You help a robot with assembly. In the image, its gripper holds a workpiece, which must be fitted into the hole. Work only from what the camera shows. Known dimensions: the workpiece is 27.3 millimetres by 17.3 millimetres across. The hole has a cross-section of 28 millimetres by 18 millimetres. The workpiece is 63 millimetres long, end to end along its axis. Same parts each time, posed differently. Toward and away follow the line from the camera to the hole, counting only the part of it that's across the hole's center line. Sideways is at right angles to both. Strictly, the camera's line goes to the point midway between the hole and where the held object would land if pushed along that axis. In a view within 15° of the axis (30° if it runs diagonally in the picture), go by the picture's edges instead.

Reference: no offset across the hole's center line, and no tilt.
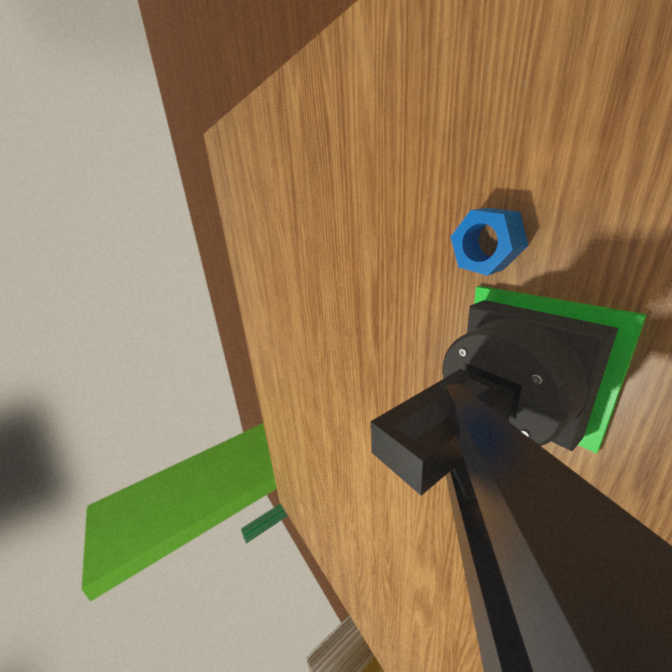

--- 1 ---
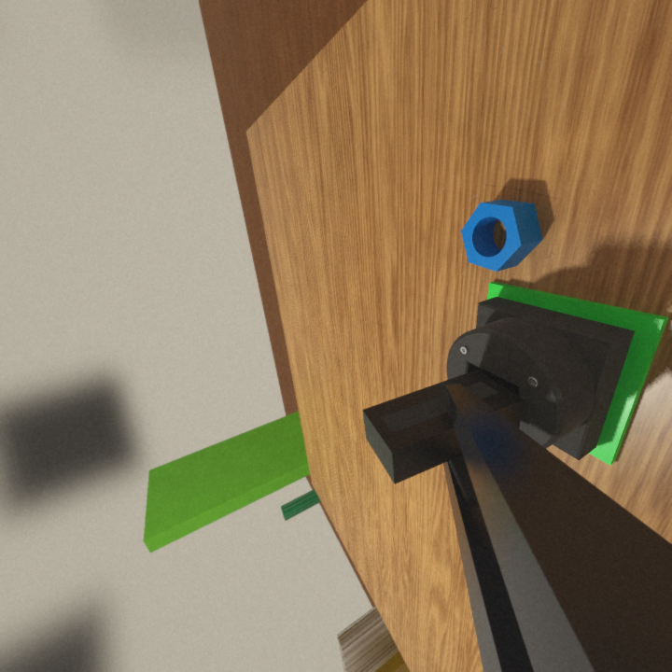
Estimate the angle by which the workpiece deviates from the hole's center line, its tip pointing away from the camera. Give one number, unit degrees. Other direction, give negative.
-7

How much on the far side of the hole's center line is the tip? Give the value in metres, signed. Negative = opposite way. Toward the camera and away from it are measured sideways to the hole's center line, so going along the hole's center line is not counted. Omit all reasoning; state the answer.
-0.0038

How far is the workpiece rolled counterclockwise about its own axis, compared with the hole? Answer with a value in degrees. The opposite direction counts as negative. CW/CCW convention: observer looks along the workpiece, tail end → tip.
0

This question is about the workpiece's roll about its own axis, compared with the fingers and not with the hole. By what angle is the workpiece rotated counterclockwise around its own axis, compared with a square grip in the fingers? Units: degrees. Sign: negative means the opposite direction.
-1
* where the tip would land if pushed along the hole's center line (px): (500, 396)
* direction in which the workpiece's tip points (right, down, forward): [0.93, -0.25, 0.25]

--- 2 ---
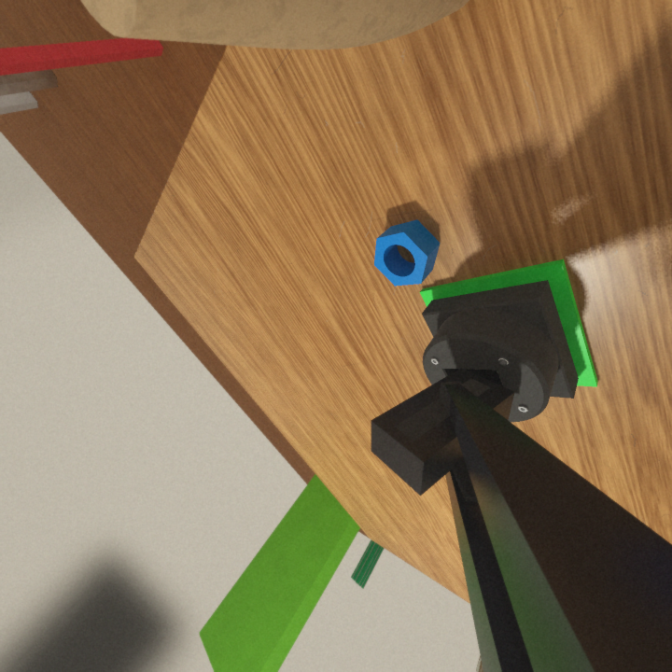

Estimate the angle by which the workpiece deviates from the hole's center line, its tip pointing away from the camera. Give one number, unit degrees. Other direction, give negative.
14

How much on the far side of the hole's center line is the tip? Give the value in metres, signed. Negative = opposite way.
-0.0038

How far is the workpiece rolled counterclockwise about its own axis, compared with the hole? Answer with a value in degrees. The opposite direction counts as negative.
-20

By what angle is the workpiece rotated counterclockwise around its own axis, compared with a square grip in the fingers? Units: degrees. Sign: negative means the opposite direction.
-2
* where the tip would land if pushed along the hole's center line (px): (488, 384)
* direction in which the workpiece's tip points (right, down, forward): [0.81, -0.28, 0.52]

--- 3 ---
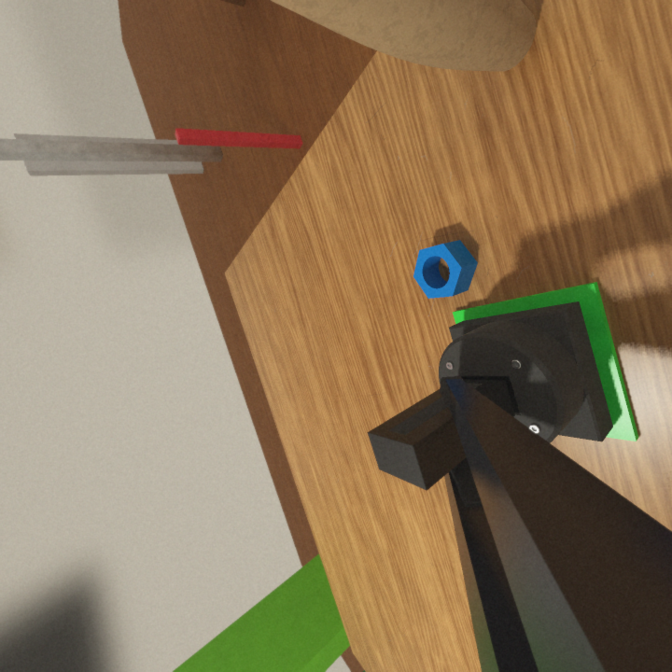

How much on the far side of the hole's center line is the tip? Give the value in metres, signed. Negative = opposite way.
0.0002

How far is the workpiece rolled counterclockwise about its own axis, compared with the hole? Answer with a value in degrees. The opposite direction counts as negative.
0

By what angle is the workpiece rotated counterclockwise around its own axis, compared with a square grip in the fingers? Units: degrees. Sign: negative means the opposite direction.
24
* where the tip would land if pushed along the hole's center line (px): (485, 394)
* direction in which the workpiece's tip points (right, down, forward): [0.81, -0.28, 0.52]

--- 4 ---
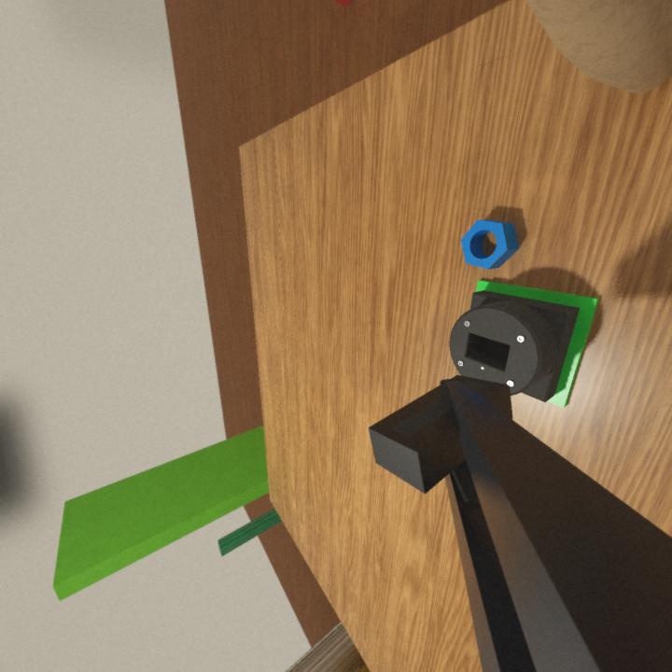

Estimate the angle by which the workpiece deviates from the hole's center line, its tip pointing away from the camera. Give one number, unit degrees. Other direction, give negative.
-4

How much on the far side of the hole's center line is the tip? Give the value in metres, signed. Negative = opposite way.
-0.0206

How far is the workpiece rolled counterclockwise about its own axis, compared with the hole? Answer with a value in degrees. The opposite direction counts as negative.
14

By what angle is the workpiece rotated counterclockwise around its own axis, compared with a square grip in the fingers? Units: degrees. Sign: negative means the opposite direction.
14
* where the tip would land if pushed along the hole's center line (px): (532, 367)
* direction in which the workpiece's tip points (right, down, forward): [0.81, -0.28, 0.52]

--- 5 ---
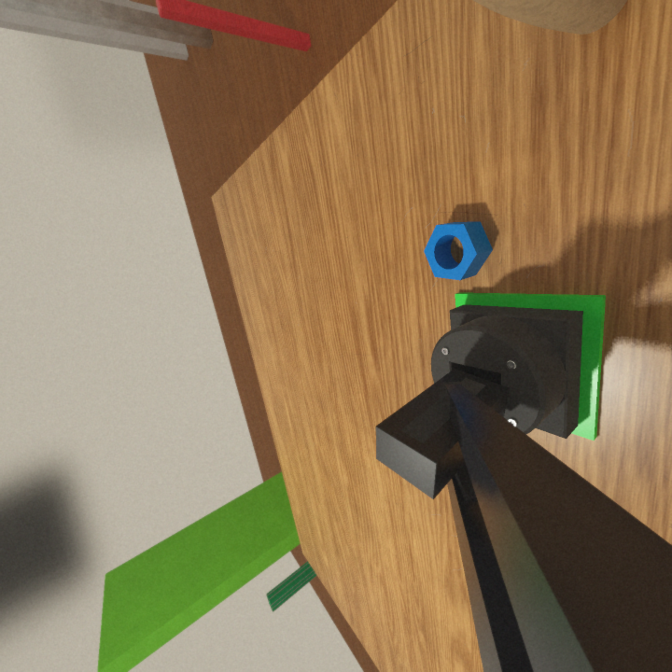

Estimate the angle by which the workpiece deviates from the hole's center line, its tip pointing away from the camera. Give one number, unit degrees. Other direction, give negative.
5

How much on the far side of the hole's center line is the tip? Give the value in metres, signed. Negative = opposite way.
-0.0033

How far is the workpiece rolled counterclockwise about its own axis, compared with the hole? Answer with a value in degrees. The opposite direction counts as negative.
-10

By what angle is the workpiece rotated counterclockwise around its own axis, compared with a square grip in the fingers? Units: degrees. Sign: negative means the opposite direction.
0
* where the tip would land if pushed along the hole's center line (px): (484, 388)
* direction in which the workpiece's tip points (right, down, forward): [0.74, -0.29, 0.61]
